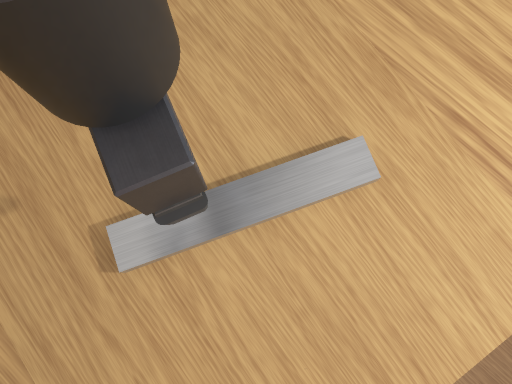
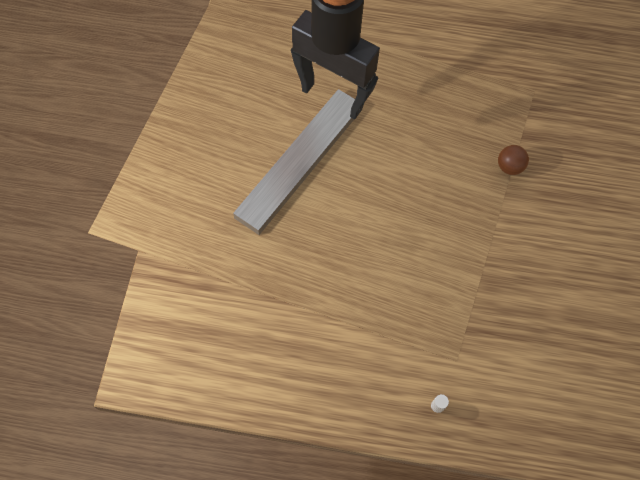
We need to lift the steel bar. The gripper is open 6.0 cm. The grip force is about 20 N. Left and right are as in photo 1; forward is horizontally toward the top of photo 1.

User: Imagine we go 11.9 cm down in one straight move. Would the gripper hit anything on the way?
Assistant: Yes
